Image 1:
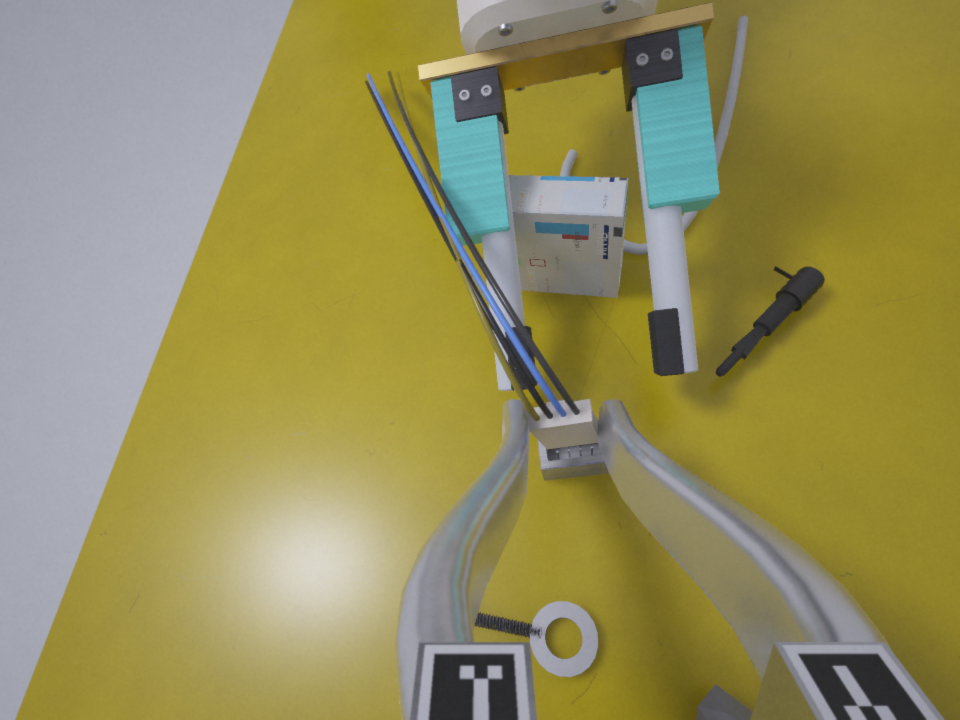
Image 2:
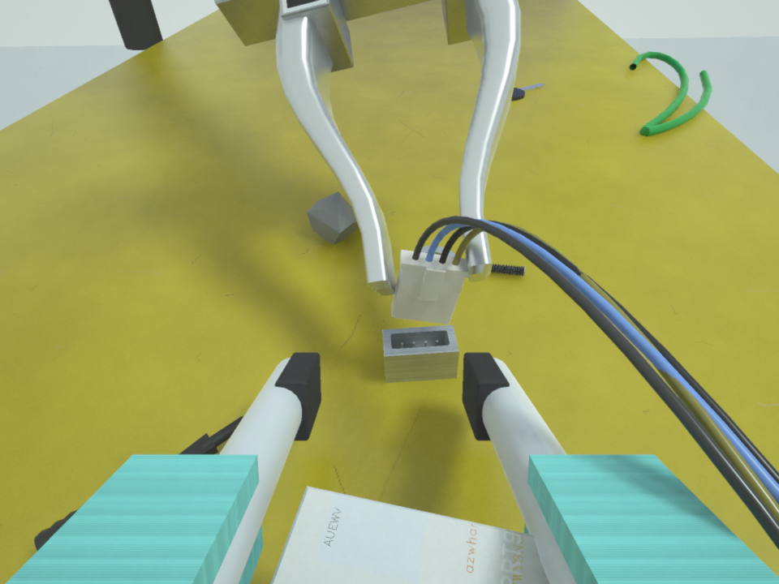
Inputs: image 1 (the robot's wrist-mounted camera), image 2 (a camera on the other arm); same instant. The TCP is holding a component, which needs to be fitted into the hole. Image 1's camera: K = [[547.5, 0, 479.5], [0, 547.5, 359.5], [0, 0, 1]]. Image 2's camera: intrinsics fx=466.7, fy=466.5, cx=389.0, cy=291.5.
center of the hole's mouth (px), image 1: (574, 448)
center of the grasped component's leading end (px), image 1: (573, 436)
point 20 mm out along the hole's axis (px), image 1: (572, 429)
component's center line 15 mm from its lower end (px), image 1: (562, 422)
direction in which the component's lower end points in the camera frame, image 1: [0.37, 0.41, 0.83]
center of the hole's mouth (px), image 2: (419, 339)
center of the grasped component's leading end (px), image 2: (420, 314)
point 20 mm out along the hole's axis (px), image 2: (420, 297)
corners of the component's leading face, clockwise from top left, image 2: (391, 304), (447, 311), (449, 325), (391, 318)
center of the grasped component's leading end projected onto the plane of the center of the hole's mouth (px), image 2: (419, 339)
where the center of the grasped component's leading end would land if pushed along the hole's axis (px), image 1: (574, 447)
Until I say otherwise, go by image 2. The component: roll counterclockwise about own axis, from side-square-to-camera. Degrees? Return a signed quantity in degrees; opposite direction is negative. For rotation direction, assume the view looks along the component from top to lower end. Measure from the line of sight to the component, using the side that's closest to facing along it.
14
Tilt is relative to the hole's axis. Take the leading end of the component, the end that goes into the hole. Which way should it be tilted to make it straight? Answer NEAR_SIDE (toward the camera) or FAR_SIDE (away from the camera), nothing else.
FAR_SIDE
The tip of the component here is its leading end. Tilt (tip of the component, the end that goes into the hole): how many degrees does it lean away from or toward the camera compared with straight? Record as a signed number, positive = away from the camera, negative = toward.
-2°
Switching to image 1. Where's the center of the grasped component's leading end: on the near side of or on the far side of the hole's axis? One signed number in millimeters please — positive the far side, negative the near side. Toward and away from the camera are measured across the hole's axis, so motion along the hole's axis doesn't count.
0.1
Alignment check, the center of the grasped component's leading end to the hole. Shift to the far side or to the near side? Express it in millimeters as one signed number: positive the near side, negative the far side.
0.1
